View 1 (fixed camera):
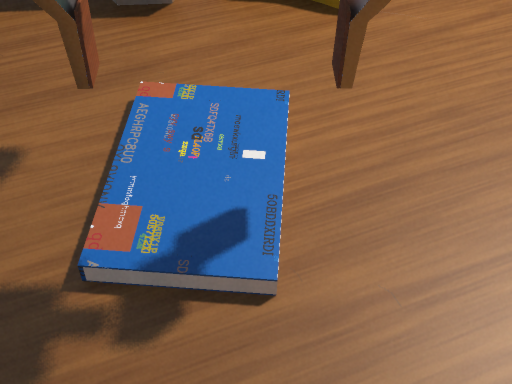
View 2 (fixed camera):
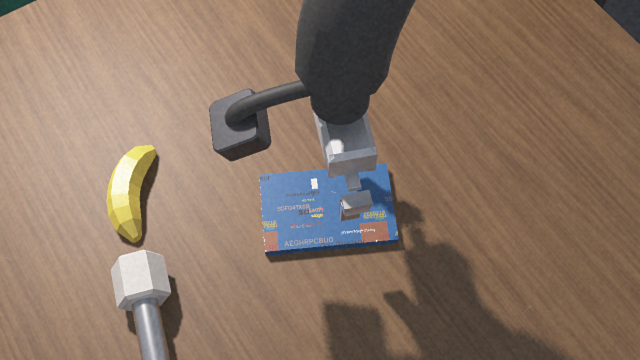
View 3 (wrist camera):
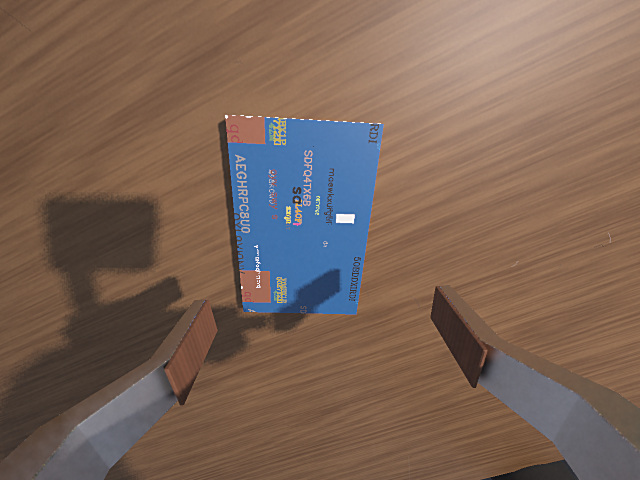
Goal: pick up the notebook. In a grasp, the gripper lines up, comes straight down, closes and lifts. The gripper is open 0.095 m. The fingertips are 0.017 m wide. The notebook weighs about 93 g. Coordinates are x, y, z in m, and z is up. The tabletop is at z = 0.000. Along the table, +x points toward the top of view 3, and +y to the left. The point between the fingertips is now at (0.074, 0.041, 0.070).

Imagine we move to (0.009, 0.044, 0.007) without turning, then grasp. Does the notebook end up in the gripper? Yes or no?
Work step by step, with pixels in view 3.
Open fingertips: (253, 324) and (378, 317)
Their height above the table: 0.007 m
Way in: clear.
The fingers overlap it by 0.004 m from their tips.
They meet a corner or a slope.
That's too steep for friction to hold.
Answer: No
